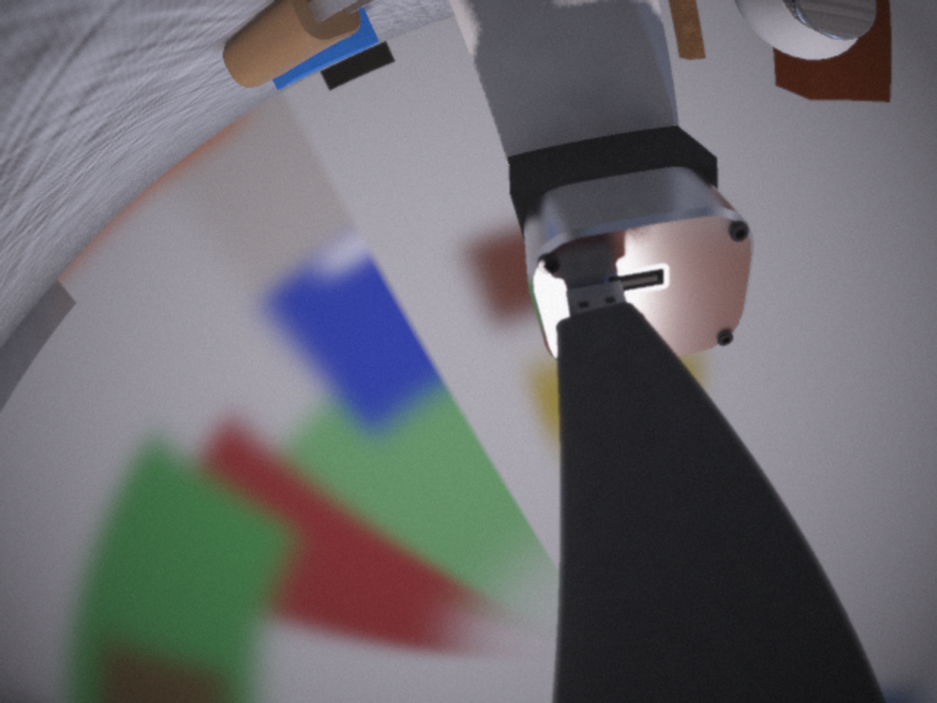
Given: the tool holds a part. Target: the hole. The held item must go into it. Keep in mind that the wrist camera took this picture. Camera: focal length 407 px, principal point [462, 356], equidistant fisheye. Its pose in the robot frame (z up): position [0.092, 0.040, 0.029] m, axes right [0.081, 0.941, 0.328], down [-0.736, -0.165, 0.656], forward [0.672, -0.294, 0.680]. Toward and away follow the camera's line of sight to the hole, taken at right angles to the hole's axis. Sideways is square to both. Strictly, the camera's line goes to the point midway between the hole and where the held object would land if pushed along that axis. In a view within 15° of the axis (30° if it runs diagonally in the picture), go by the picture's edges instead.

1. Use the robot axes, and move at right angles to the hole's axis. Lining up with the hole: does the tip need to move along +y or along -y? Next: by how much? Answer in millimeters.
9.7 mm +y
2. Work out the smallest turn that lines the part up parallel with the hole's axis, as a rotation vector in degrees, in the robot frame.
[0, 0, 0]
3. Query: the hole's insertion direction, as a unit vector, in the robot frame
[1.00, 0.00, 0.00]
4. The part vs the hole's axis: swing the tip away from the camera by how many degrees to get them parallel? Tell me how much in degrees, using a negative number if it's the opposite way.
0
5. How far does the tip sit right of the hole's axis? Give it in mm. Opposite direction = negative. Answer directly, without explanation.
-9.6
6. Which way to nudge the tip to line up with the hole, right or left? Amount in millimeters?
9.6 mm right
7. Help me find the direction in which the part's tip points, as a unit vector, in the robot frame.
[1.00, 0.00, 0.00]
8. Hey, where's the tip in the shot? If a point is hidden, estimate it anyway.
[593, 293]
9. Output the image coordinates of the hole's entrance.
[637, 280]
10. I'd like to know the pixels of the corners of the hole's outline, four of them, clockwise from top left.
[608, 276], [664, 267], [664, 284], [610, 294]
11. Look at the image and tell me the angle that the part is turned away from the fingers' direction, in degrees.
6
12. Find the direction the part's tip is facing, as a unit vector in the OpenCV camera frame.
[0.08, -0.74, 0.67]
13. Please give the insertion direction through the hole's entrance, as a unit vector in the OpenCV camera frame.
[0.08, -0.74, 0.67]
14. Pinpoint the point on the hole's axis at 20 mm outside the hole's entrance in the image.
[662, 350]
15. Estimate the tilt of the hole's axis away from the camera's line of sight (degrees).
40
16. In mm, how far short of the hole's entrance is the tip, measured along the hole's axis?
1.0 mm
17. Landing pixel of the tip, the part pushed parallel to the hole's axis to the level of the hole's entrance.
[593, 289]
